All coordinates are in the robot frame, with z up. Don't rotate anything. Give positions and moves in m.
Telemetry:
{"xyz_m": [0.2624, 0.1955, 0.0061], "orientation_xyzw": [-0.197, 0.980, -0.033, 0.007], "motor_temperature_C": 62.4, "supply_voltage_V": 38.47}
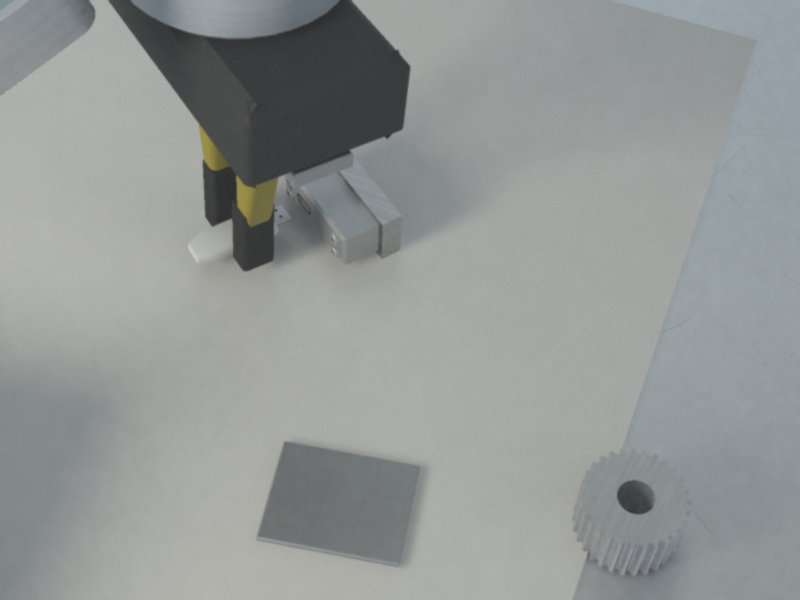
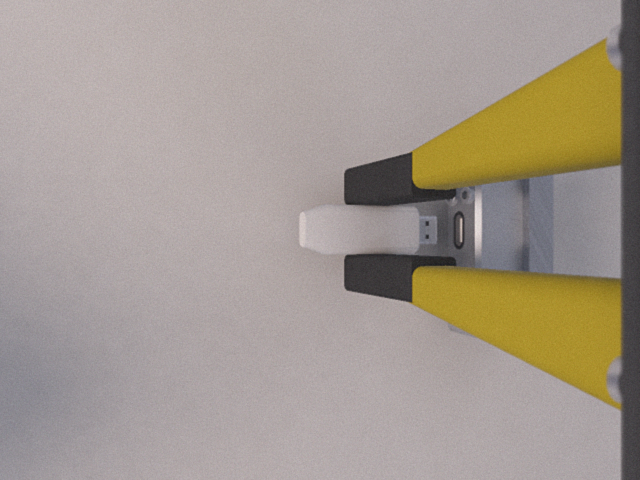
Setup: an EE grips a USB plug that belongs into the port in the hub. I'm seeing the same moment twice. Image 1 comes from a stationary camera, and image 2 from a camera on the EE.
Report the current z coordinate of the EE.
0.0061
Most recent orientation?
[-0.197, 0.980, -0.033, 0.007]
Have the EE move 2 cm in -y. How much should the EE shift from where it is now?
[0.0000, -0.0200, 0.0000]
